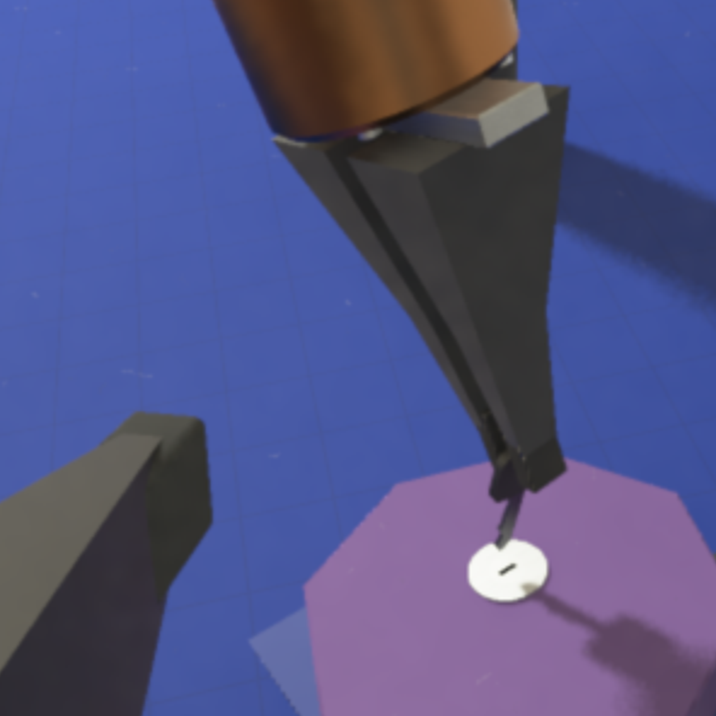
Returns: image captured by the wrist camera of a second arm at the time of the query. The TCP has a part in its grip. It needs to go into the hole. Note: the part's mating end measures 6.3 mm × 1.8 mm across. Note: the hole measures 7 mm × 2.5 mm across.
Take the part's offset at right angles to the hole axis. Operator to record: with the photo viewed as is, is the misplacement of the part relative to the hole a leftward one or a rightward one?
Leftward

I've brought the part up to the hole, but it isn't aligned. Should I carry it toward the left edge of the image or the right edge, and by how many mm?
The right edge, 2 mm

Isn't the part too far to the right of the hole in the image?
No

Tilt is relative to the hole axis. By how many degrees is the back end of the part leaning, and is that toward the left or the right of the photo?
14°, toward the right.

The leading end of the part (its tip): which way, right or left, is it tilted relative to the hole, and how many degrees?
Left, 14°

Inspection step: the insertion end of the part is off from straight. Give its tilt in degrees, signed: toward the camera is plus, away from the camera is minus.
-8°
